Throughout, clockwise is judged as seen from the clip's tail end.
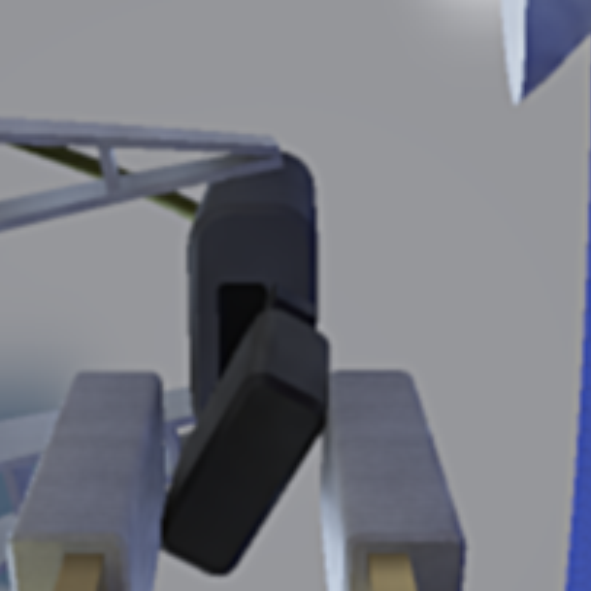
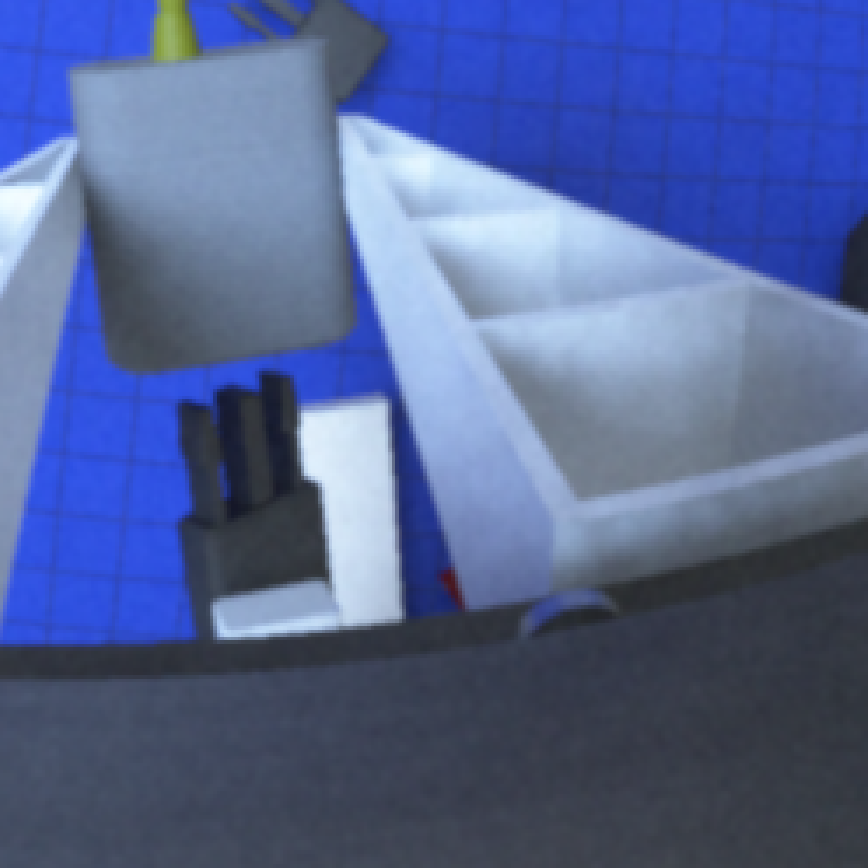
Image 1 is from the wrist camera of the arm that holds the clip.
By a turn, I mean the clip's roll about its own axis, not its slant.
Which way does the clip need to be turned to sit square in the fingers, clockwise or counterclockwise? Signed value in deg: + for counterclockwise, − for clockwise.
28.7
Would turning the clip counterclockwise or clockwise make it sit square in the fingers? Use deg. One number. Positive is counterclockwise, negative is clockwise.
28.7
